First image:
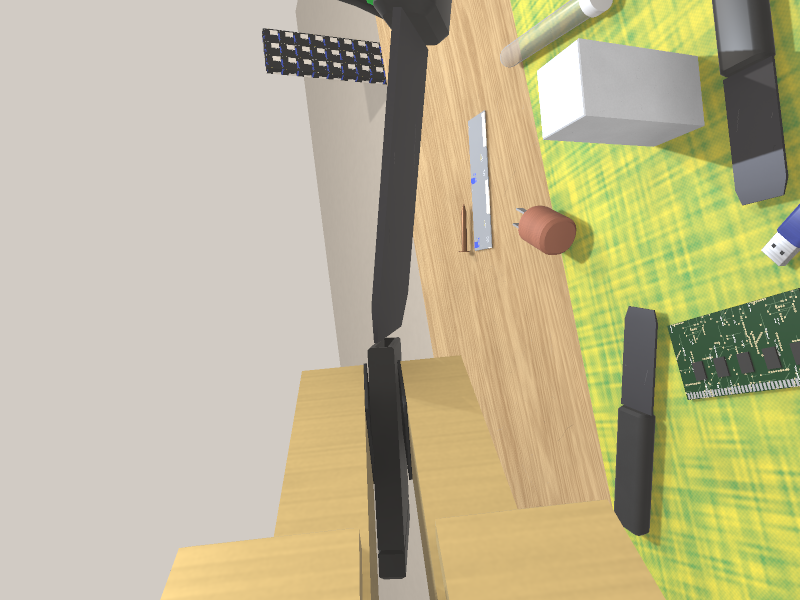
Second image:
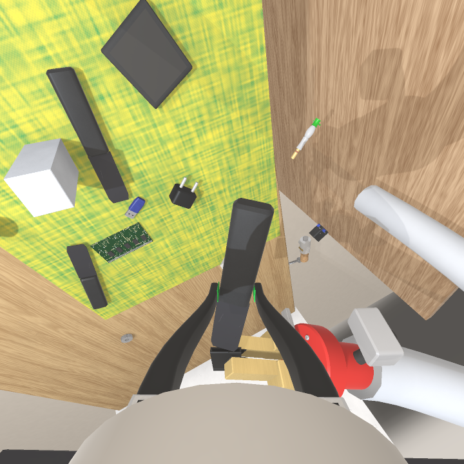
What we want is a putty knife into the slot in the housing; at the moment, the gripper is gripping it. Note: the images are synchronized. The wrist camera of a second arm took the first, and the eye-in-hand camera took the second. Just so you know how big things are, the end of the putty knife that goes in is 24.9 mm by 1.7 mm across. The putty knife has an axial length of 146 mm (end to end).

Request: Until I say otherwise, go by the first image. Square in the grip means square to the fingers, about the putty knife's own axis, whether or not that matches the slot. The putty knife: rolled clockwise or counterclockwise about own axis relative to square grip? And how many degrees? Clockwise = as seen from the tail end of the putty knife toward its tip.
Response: 11.4° clockwise
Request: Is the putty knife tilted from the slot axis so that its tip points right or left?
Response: Left
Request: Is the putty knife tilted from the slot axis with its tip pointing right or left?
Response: Left
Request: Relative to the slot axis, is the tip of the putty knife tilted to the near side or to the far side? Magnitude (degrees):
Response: 9.5° to the far side
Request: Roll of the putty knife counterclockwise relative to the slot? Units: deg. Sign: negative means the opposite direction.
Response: -12.0
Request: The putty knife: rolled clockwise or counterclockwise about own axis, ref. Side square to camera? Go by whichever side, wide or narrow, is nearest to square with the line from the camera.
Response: Clockwise
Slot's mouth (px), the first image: (385, 341)
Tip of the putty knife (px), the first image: (388, 333)
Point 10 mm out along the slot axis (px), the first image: (383, 297)
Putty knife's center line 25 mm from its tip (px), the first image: (397, 224)
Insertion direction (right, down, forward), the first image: [0.05, 1.00, 0.00]
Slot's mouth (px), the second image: (225, 349)
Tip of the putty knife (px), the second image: (223, 348)
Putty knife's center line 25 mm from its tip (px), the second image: (226, 332)
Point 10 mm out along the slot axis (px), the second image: (225, 345)
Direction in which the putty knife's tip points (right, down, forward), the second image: [-0.13, 0.82, 0.56]
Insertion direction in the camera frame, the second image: [0.02, 0.74, 0.67]
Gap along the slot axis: 1.7 mm
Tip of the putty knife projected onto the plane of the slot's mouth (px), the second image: (223, 349)
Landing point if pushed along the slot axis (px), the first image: (389, 341)
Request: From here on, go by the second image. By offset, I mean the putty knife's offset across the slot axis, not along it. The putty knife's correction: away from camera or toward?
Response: Toward the camera.
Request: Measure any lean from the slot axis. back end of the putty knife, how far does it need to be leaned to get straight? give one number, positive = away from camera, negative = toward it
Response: -6.9°
